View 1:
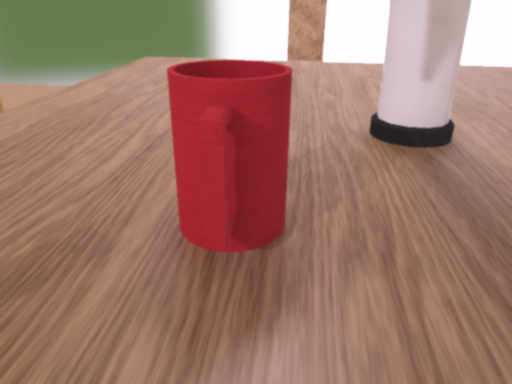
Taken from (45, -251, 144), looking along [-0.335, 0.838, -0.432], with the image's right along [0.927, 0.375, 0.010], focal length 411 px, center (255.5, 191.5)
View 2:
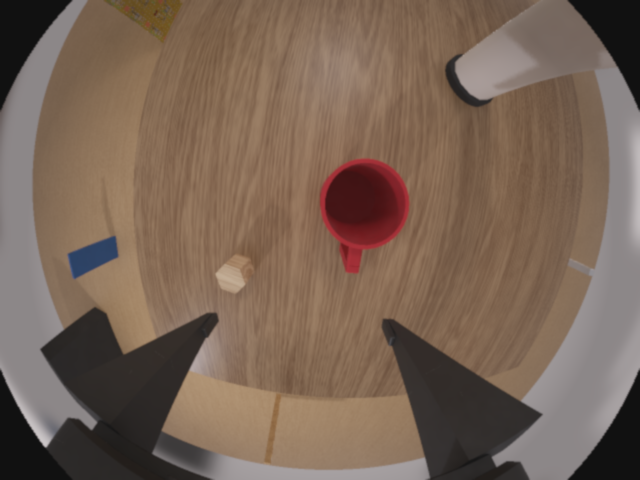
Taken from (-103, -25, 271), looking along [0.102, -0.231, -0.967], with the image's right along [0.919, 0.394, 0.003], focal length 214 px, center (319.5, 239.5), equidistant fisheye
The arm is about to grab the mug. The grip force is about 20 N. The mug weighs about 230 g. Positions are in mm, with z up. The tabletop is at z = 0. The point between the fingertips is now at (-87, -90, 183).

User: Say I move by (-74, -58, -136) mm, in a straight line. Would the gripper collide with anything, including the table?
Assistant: No.
